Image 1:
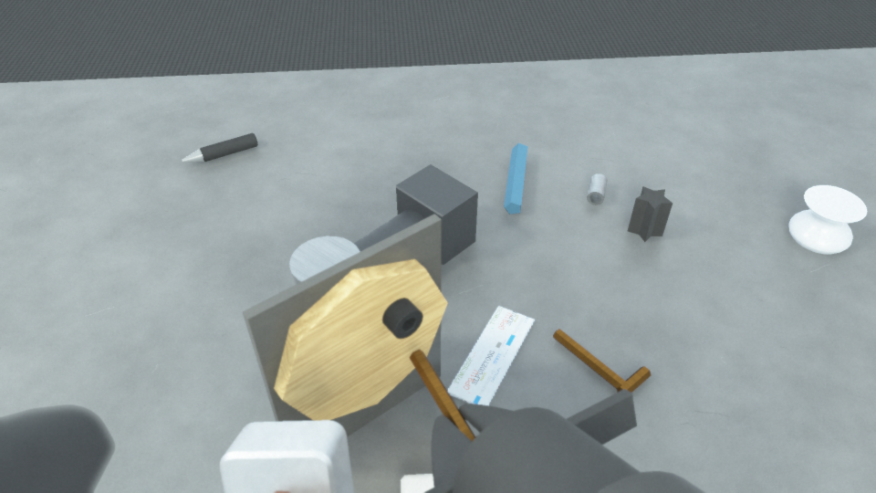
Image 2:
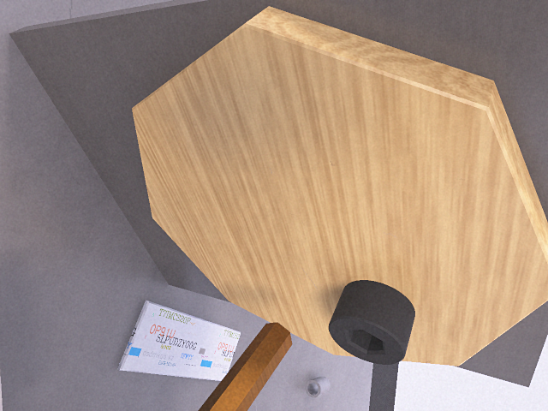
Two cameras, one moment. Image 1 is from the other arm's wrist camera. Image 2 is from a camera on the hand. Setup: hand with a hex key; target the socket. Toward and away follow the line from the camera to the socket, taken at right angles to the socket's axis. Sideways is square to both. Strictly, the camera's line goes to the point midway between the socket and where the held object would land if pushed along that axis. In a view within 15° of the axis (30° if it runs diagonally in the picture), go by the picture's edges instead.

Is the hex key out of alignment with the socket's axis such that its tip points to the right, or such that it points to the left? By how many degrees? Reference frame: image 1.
10.3° right
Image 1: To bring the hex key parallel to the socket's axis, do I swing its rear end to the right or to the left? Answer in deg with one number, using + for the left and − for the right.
-10.3
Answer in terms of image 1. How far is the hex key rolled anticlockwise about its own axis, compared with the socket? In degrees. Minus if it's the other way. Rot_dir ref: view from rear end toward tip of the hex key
0.0
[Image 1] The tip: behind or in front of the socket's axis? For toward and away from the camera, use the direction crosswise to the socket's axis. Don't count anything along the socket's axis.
Behind
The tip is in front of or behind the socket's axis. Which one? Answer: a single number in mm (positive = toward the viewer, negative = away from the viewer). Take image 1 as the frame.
-19.4
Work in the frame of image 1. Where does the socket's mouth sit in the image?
(409, 325)
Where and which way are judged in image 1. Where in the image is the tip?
(415, 353)
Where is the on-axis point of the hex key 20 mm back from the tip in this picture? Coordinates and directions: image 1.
(434, 384)
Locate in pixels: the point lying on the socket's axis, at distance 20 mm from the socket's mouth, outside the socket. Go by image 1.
(433, 350)
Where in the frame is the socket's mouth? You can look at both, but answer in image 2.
(364, 342)
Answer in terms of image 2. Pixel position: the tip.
(280, 332)
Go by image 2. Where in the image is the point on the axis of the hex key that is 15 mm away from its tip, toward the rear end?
(245, 380)
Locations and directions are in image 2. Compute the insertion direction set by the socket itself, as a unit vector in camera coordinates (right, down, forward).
[0.43, -0.65, 0.63]
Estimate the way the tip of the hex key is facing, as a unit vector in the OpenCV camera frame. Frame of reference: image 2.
[0.53, -0.51, 0.68]
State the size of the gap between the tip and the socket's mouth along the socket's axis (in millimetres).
3.2
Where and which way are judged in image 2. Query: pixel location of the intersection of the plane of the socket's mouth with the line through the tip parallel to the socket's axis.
(285, 321)
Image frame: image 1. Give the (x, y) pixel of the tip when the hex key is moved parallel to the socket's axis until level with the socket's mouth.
(412, 350)
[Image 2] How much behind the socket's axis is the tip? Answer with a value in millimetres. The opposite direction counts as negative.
+8.3
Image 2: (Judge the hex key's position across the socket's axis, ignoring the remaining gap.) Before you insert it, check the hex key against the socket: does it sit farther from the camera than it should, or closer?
Farther
